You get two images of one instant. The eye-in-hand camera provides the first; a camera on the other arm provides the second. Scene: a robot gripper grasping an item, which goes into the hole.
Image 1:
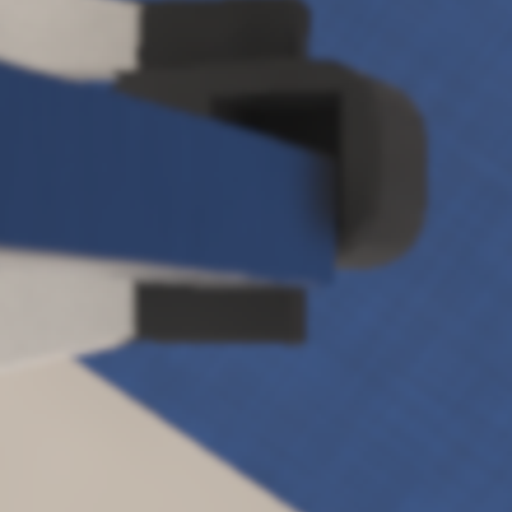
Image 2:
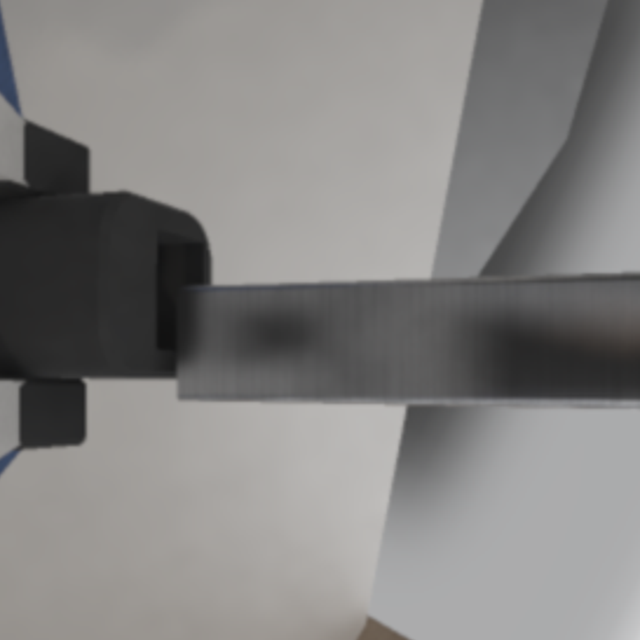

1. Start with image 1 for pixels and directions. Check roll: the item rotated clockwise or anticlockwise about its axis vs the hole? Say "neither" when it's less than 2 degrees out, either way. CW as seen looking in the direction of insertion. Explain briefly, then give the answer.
Across its tip, its midline runs from [270, 287] to [272, 155]
Matched to the hole, that would run from [270, 287] to [272, 155]
So it's rolled about 0°
Answer: neither
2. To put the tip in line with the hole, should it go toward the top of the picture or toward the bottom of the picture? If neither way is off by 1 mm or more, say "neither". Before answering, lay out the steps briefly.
Tip at [271, 221], hole at [274, 160]
Gap along the axis ≈ 2.7 mm
Pushed straight in, it lands at [277, 222]
Its miss has a component of 59.6 px toward the bottom of the picture
Scale that way ≈ 8.74 px/mm
Offset = 59.6 / 8.74 = 6.8 mm
Answer: up
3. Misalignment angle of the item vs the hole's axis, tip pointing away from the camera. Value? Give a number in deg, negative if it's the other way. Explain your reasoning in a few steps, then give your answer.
If it were straight, the item would be seen about 16° from end-on
It's seen about 16° from end-on
Its back end leans 16 - 16 = 0°
Answer: 0
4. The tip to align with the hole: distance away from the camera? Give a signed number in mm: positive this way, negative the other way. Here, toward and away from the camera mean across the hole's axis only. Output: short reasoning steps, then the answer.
Image 1: tip at [271, 221], hole at [274, 160]
Image 2: tip at [199, 345], hole at [180, 293]
Let g be the gap along the axis, d the offset away from image 1's camera, and s the offset downward in image 1
s ≈ 6.8 mm
In image 1 it looks -1.4 mm out along the axis: 0.29 g + 0.96 d - 0.04 s = -1.4
In image 2 it looks 2.4 mm out along the axis: 0.92 g - 0.38 d - 0.12 s = 2.4
Solving: g = 2.7 mm, d = -2.0 mm
Answer: +2.0
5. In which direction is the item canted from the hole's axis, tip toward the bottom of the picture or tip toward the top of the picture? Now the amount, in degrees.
0 degrees
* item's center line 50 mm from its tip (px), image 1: [121, 194]
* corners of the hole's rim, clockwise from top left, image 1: [208, 93], [343, 89], [341, 229], [207, 230]
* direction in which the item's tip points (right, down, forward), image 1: [0.41, 0.05, 0.91]
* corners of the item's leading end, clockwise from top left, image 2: [177, 285], [221, 294], [219, 400], [176, 400]
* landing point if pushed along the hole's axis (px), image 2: [181, 345]
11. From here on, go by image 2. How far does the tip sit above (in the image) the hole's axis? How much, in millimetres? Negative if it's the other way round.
-7.1
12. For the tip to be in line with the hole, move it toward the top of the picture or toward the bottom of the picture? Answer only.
up
